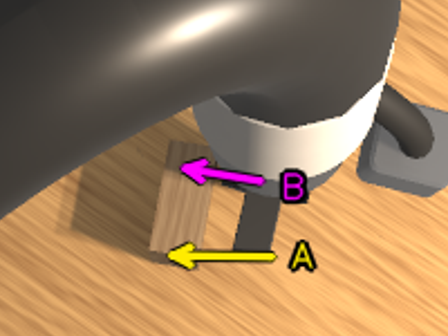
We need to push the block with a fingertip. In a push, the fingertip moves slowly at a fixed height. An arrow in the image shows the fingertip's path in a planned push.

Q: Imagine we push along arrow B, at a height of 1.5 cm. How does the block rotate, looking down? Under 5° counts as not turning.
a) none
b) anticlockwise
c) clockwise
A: b
